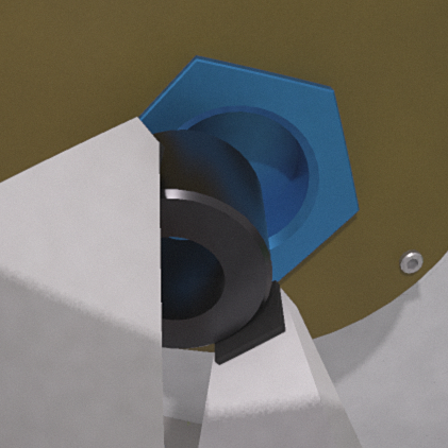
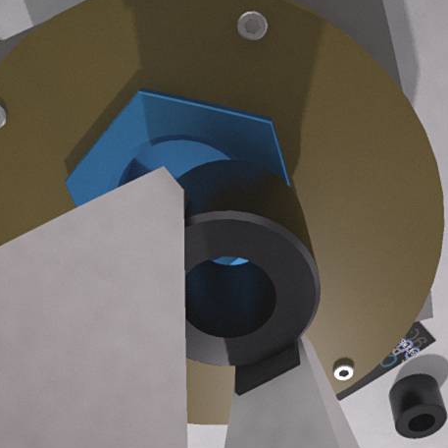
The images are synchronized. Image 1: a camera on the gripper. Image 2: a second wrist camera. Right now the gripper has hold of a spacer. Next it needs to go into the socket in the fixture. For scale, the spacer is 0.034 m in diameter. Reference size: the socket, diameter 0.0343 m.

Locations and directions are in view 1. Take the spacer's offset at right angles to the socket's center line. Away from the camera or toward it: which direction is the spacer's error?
Toward the camera.

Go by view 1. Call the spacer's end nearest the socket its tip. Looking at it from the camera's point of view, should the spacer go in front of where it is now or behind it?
behind

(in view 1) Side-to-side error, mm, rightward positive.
-12 mm

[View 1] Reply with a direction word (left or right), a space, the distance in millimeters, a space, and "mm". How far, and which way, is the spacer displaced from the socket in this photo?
left 12 mm

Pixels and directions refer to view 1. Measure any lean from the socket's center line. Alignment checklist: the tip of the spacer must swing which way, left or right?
left

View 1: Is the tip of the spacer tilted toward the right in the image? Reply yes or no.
yes

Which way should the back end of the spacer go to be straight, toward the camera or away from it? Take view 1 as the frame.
Toward the camera, by 2°.

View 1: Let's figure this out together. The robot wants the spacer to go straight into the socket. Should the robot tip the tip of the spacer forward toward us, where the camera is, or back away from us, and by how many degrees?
Back away from us, 2 degrees.

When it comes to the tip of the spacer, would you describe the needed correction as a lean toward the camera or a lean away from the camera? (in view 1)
Away
